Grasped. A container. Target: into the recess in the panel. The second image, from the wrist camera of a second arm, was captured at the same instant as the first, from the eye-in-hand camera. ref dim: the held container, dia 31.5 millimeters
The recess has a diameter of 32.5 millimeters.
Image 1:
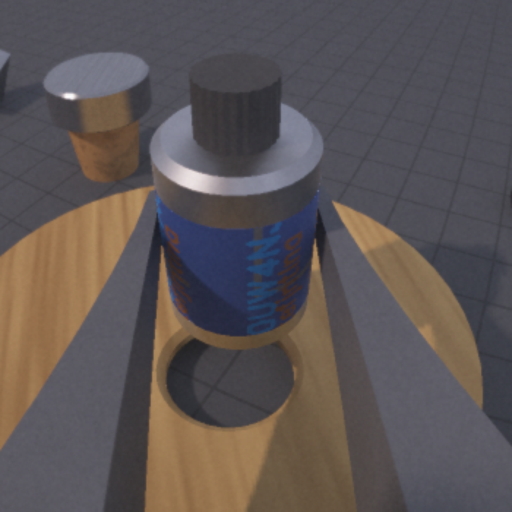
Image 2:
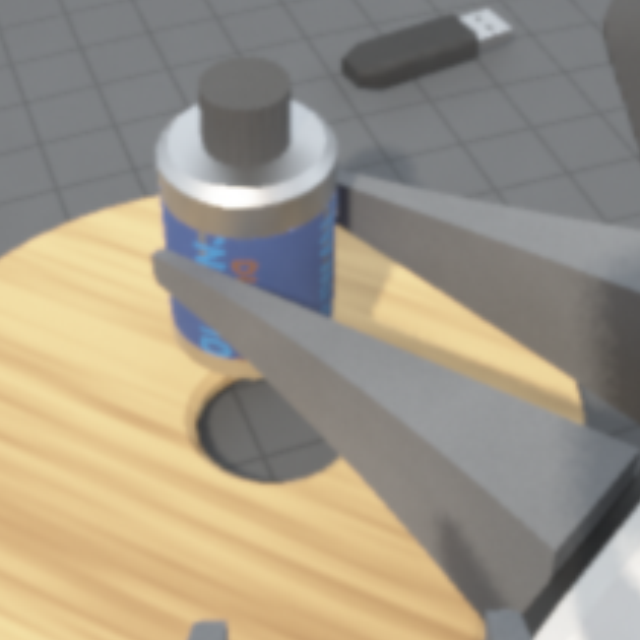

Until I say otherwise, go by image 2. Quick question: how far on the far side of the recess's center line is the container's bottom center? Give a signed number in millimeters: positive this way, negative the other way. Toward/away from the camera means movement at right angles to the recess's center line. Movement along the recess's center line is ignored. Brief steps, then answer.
Image 2: bottom at [253, 326], recess at [274, 414]
Image 1: bottom at [239, 299], recess at [229, 367]
Let g be the gap along the axis, d the offset away from image 2's camera, and s the offset to the right in image 2
s ≈ -3.3 mm
In image 2 it looks 17.3 mm out along the axis: 0.67 g + 0.74 d + 0.01 s = 17.3
In image 1 it looks 3.1 mm across the axis (right is positive): 0.75 d + 0.66 s = 3.1
Solving: g = 18.1 mm, d = 7.0 mm
So: +7.0

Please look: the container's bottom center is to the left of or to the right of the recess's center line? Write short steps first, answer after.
Bottom at [253, 326], recess at [274, 414]
Gap along the axis ≈ 18.1 mm
Pushed straight in, it lands at [257, 389]
Its miss has a component of 16.0 px to the left
Scale that way ≈ 4.93 px/mm
Offset = 16.0 / 4.93 = 3.2 mm
So: left
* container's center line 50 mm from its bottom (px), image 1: [236, 113]
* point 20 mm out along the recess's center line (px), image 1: [226, 318]
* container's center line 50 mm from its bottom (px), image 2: [245, 121]
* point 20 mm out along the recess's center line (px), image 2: [271, 344]
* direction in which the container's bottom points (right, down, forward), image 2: [-0.02, 0.65, 0.76]
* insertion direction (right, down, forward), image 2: [0.00, 0.66, 0.75]
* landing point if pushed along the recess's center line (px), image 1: [240, 344]

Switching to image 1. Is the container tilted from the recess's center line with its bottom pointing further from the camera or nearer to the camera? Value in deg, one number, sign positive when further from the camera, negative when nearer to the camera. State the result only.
+1
